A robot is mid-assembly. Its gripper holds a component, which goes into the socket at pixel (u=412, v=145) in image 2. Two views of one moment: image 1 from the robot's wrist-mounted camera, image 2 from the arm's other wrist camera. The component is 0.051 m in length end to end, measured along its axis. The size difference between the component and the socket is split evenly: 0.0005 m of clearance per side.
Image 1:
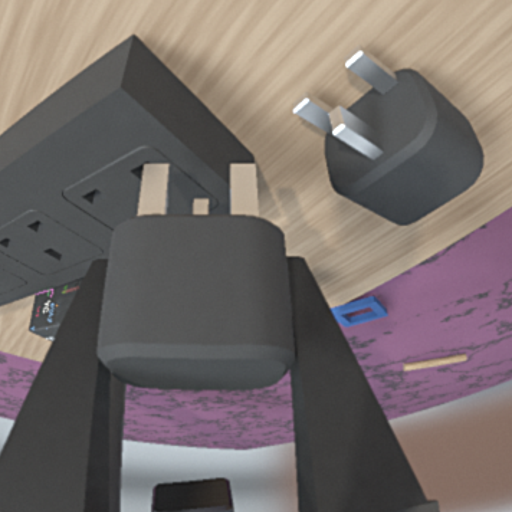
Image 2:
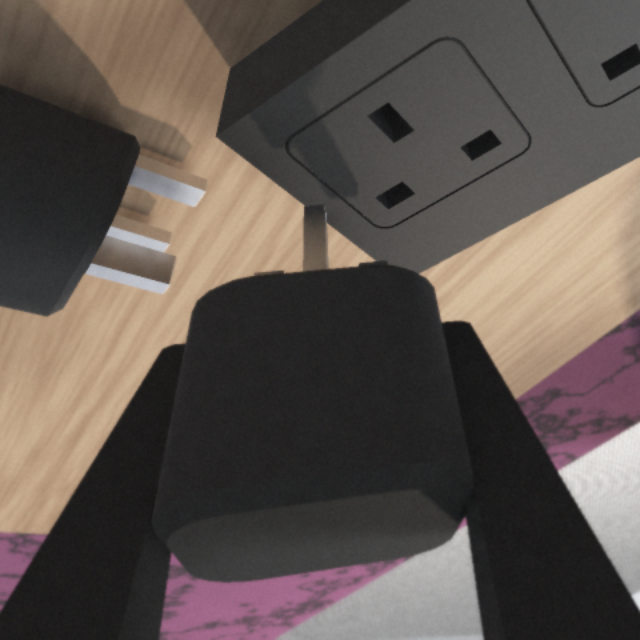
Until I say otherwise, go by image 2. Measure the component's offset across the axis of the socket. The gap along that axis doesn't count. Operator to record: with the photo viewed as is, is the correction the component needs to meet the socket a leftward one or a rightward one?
Rightward
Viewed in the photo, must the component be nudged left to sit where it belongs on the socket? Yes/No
No
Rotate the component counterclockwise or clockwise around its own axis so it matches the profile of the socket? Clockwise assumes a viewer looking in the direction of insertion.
counterclockwise
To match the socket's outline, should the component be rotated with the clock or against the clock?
against
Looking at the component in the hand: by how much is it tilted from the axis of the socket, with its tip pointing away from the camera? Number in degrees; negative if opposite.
0
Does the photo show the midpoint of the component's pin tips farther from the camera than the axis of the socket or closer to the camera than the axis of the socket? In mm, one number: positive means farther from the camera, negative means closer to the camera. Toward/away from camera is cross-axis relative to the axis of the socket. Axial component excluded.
15.6
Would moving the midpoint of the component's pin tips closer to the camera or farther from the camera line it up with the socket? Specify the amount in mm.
closer, 15.6 mm
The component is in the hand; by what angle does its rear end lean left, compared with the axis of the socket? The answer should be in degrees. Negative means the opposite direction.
0
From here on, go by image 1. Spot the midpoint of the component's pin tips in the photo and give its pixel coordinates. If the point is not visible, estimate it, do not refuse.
[200, 190]
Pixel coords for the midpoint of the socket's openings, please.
[138, 199]
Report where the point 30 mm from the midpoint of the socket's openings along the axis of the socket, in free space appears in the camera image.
[128, 285]
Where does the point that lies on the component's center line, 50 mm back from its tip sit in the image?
[196, 371]
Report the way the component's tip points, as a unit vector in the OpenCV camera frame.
[-0.01, -0.77, 0.64]
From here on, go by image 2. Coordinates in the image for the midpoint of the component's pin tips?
[318, 242]
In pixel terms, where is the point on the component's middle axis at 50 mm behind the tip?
[322, 529]
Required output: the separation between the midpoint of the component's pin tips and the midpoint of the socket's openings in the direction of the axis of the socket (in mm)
9.0 mm
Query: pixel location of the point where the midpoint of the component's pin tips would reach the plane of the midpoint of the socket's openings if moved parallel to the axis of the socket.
[318, 210]
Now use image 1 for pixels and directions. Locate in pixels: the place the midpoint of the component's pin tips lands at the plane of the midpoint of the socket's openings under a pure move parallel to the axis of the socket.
[201, 165]
